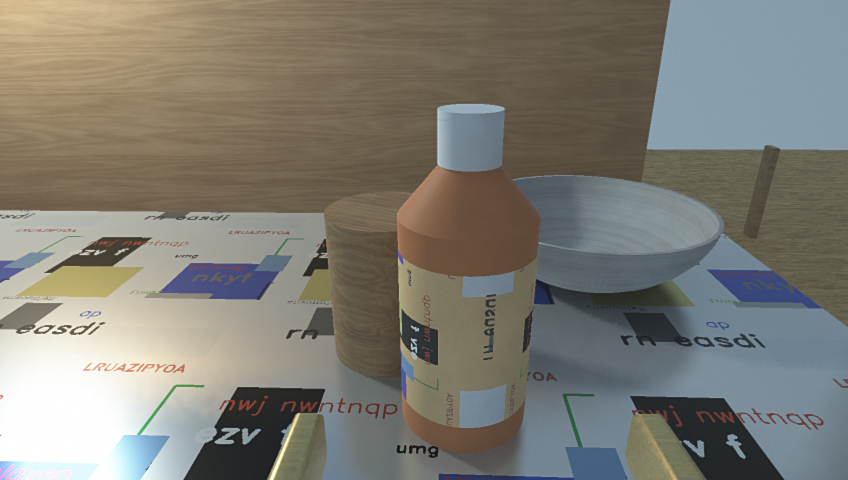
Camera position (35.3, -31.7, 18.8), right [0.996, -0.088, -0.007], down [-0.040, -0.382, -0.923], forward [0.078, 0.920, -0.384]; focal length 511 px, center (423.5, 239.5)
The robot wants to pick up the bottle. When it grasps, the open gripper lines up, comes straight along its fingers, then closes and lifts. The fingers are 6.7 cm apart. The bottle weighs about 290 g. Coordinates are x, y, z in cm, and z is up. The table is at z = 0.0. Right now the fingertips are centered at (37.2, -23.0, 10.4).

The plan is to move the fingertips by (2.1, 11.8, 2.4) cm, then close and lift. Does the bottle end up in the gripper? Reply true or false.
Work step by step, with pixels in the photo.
Open fingertips: (396, 181) and (556, 180)
Their height above the table: 12.8 cm
Way in: clear.
The fingers overlap it by 1.1 cm from their tips.
They meet a corner or a slope.
That's too steep for friction to hold.
Answer: false

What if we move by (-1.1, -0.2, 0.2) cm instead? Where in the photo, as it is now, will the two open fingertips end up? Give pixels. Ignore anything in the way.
(270, 435) and (581, 437)

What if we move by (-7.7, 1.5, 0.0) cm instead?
(6, 409) and (286, 410)
